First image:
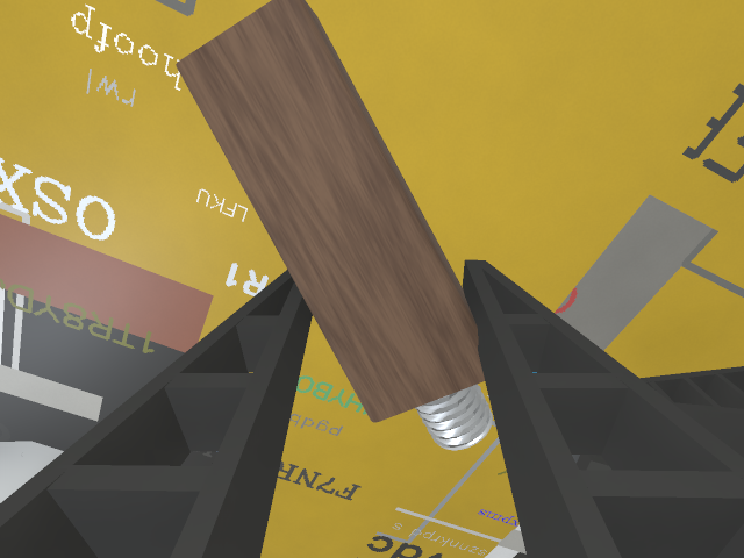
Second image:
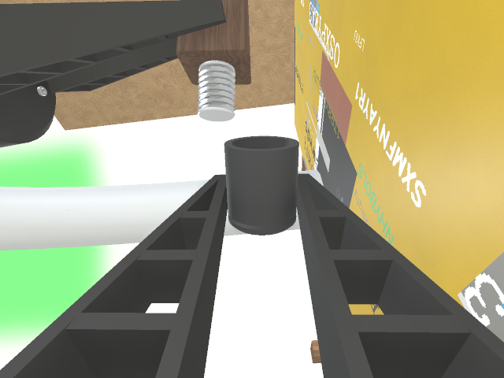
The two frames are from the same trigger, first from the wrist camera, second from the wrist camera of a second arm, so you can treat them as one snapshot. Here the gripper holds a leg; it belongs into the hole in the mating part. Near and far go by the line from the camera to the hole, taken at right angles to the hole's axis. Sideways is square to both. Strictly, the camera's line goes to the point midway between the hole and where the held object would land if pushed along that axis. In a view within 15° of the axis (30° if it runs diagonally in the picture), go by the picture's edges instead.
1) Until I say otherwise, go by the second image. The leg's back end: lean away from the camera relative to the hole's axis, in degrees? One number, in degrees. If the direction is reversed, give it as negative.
26
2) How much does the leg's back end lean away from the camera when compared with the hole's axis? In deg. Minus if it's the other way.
26
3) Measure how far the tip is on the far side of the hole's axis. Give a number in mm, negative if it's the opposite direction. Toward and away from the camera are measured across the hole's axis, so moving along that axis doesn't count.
42.0
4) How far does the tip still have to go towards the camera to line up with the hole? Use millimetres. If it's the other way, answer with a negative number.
42.0
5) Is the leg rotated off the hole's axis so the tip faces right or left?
Left
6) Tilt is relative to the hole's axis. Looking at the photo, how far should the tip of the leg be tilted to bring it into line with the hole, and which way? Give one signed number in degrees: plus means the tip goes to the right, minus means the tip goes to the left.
3°
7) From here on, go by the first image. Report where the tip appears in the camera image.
[462, 425]
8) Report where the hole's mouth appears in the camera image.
[594, 388]
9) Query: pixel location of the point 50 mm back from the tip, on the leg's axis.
[367, 250]
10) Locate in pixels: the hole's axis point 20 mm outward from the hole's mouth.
[607, 326]
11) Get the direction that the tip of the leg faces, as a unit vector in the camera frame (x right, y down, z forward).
[0.46, 0.83, 0.31]
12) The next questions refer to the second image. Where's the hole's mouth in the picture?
[261, 142]
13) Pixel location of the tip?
[216, 116]
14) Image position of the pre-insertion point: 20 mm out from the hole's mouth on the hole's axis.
[260, 66]
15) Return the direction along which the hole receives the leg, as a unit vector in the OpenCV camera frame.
[0.02, 0.94, 0.35]
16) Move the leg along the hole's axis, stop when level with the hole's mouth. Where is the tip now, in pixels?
[216, 124]
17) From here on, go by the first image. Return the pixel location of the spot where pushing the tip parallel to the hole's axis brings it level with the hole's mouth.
[461, 436]
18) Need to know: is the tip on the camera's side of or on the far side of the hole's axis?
Camera's side
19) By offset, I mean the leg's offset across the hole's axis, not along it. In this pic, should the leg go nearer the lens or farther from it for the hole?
Farther
